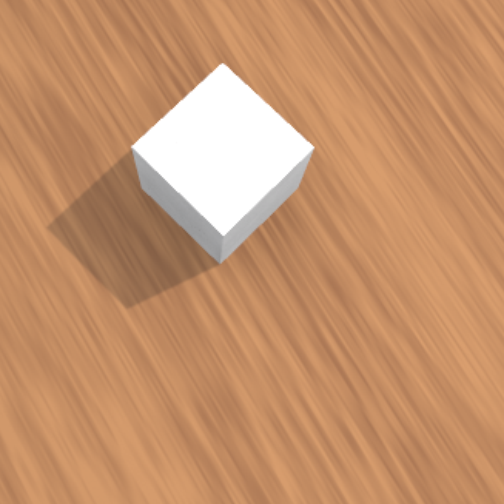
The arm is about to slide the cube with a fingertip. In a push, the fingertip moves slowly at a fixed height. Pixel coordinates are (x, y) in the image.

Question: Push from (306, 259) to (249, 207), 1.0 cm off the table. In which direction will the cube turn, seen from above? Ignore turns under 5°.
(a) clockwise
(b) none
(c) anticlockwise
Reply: b
